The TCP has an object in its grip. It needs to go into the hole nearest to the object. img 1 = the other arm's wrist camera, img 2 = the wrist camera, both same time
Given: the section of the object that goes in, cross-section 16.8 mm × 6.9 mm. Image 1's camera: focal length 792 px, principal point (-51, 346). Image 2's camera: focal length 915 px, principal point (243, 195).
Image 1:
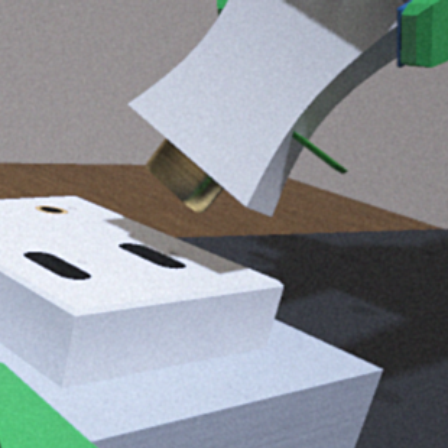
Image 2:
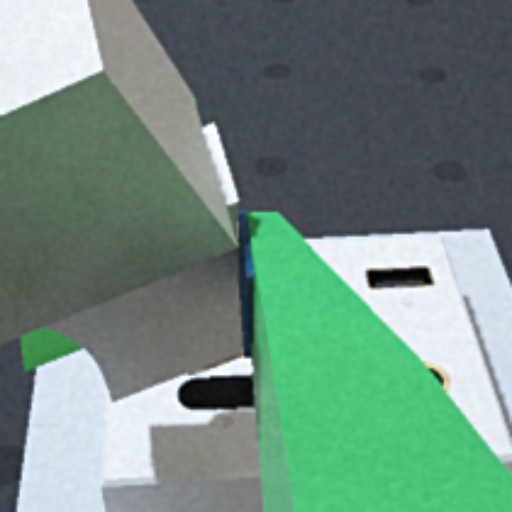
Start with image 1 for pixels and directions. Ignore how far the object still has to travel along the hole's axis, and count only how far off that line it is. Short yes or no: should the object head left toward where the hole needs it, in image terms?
Yes
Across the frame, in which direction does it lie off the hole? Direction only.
right
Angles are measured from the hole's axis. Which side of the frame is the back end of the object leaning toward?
Right
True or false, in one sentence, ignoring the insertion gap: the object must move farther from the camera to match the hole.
False, it must not move farther from the camera.
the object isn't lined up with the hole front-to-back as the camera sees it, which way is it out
back, away from the camera
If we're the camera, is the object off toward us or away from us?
away from us
